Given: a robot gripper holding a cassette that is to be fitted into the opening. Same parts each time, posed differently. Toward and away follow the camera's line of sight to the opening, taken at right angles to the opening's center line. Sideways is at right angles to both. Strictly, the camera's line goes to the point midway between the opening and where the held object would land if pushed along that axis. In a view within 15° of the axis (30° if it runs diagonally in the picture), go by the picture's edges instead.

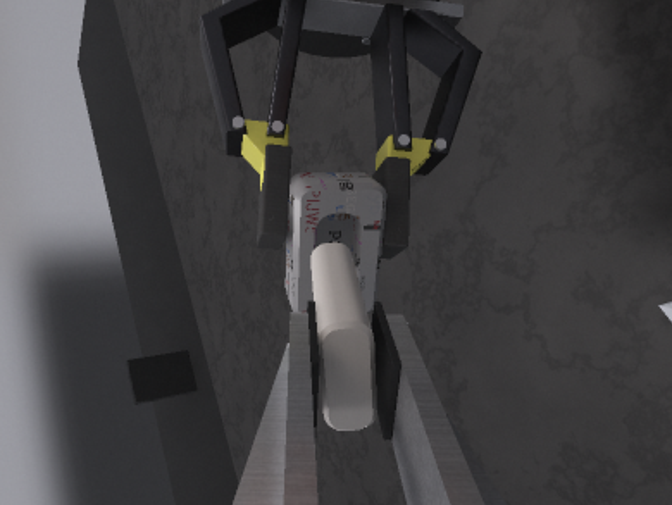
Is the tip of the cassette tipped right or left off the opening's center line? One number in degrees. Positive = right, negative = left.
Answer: 7
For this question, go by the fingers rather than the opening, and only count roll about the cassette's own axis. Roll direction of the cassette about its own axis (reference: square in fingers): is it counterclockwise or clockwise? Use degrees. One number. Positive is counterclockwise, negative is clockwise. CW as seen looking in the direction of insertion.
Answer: 7
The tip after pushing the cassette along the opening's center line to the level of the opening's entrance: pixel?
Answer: [322, 265]
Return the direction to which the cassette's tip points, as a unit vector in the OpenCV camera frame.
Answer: [0.02, -0.44, 0.90]

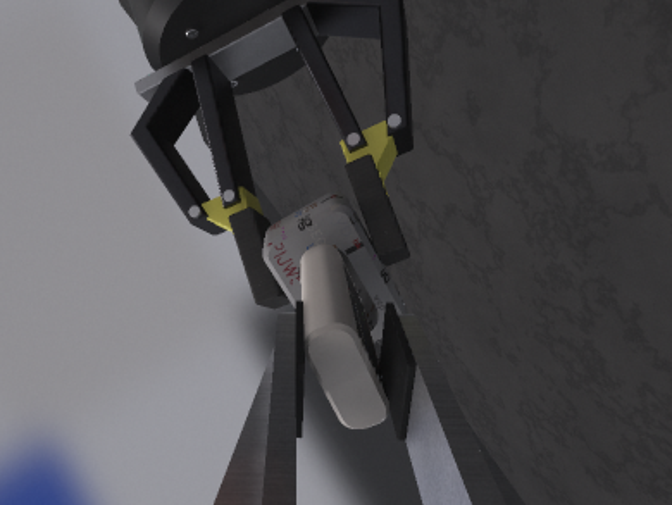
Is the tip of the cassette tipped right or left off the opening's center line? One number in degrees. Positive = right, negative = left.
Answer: 0
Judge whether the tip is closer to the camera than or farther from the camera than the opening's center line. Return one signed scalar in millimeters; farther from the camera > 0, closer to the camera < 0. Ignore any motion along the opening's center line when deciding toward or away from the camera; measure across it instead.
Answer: -4
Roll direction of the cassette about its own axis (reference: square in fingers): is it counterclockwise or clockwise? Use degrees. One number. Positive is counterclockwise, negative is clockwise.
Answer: 26
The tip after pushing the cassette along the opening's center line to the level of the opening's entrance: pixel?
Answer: [333, 285]
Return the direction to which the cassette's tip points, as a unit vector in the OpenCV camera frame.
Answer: [0.02, -0.44, 0.90]

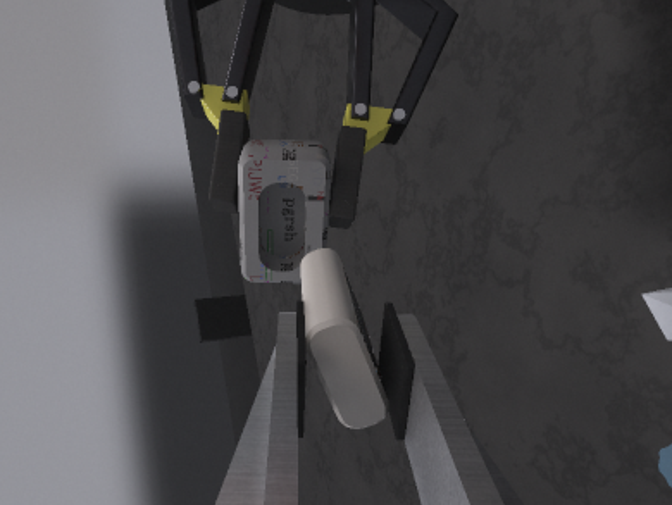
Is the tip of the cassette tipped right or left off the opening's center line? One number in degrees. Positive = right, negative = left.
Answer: -1
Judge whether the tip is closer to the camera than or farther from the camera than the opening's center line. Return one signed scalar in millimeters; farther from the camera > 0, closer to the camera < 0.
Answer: 11
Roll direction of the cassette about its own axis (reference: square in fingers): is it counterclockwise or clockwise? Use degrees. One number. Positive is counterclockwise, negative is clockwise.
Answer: 24
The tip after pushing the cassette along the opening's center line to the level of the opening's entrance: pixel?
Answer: [327, 252]
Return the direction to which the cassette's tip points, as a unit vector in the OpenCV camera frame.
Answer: [0.01, -0.40, 0.92]
